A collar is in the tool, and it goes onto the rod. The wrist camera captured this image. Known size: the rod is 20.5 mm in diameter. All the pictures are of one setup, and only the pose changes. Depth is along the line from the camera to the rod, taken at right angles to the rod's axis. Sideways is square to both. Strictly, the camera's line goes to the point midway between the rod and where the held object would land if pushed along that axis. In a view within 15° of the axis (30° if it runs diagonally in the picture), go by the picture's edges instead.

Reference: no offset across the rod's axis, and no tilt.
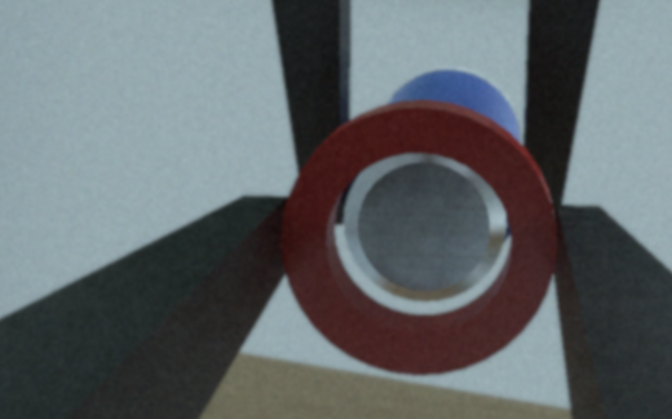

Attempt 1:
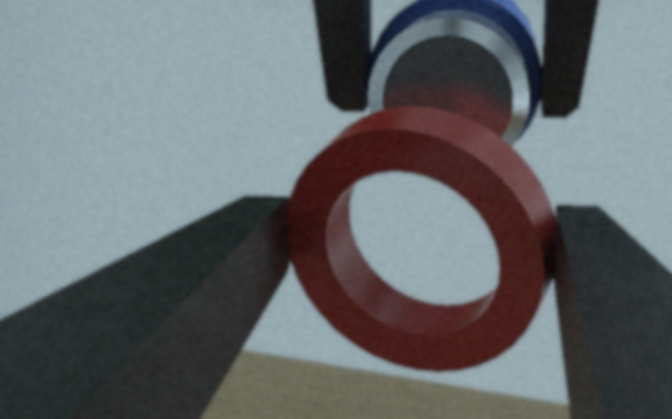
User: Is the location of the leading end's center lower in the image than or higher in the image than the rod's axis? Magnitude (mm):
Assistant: Lower, 15.0 mm
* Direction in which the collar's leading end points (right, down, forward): [0.29, -0.41, 0.86]

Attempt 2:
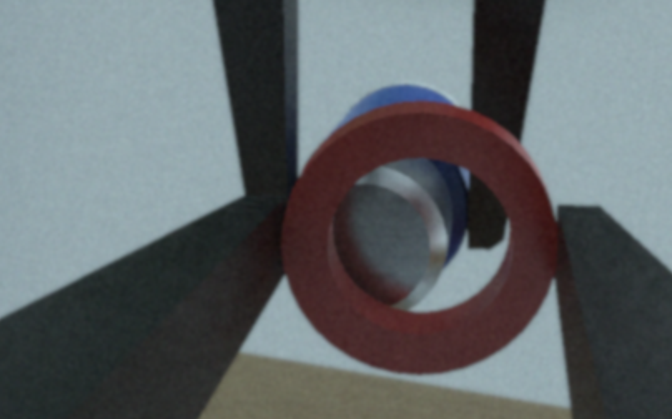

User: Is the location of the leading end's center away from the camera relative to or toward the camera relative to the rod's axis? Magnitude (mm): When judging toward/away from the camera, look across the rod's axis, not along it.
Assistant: Toward, 5.2 mm
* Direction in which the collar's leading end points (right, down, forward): [-0.05, -0.25, 0.97]

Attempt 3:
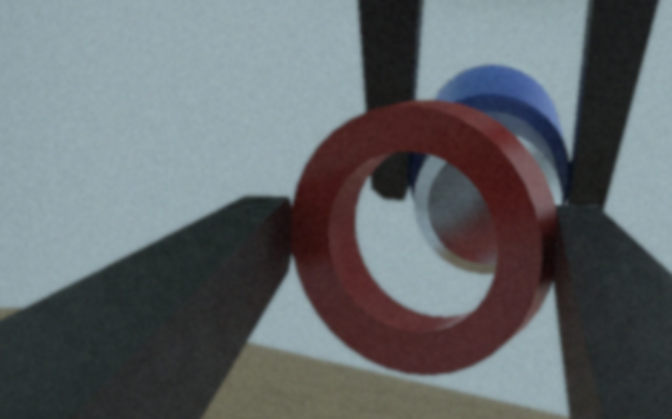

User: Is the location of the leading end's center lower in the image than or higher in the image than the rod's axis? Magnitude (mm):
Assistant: Higher, 0.6 mm
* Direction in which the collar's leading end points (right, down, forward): [0.35, -0.15, 0.92]

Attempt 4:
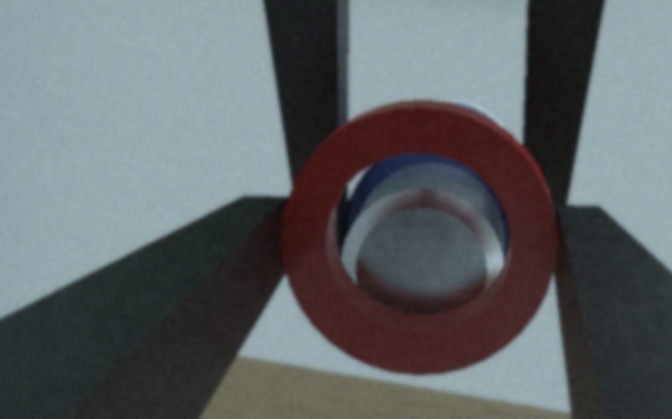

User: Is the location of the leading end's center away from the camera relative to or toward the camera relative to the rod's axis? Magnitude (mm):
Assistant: Toward, 5.5 mm
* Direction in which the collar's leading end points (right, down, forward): [0.01, -0.19, 0.98]

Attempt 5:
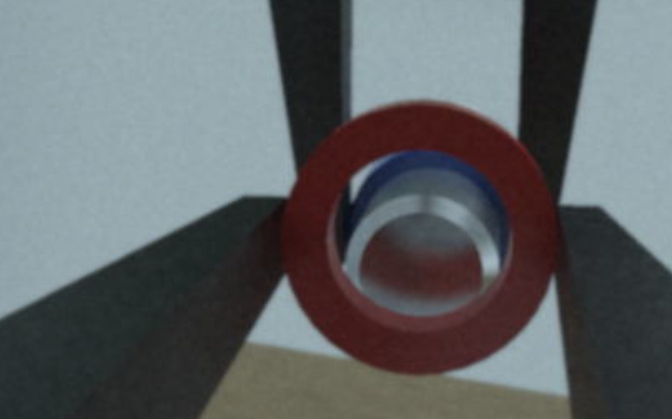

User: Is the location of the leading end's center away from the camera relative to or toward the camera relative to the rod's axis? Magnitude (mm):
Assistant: Toward, 8.2 mm
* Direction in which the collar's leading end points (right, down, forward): [-0.02, -0.14, 0.99]

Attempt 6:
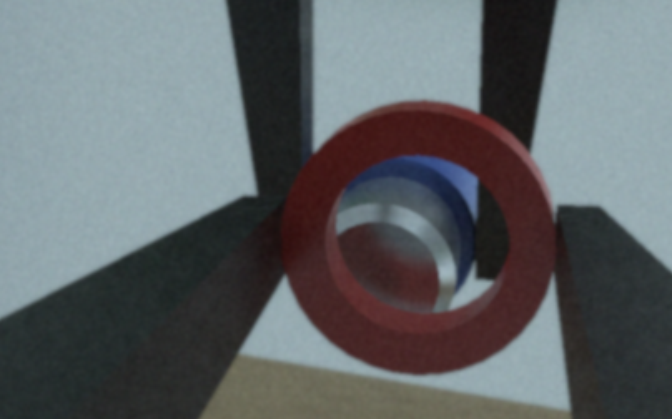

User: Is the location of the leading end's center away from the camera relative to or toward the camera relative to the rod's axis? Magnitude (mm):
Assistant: Toward, 11.0 mm
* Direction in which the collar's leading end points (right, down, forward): [0.04, -0.22, 0.97]

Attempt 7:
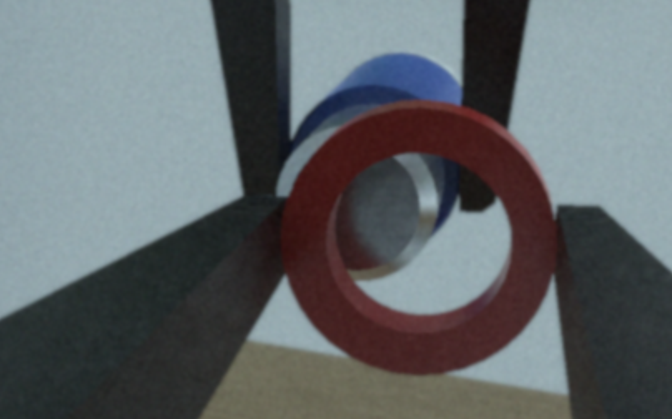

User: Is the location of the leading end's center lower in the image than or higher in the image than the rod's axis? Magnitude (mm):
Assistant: Lower, 2.1 mm
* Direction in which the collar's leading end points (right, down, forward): [0.01, -0.19, 0.98]
